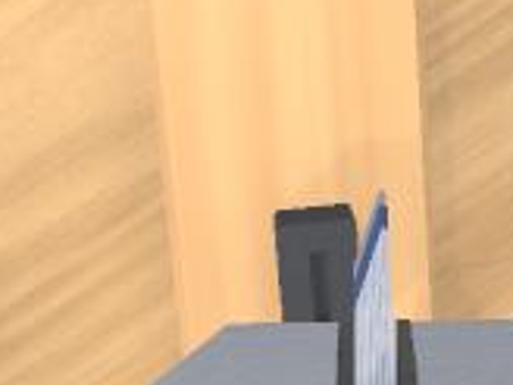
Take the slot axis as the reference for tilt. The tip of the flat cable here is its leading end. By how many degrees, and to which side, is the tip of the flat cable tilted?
7.2° to the right
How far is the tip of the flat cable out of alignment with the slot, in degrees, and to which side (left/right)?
7.2 degrees, right
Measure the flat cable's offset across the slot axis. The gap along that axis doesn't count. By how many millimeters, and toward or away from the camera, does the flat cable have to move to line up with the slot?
9.2 mm away from the camera.
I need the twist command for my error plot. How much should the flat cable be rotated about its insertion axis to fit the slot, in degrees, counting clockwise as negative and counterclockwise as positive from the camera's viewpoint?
20.7°
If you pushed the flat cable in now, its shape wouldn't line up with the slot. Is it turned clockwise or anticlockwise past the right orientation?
It's turned clockwise past it.
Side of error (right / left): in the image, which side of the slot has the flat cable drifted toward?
Right
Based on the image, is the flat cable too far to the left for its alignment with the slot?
No
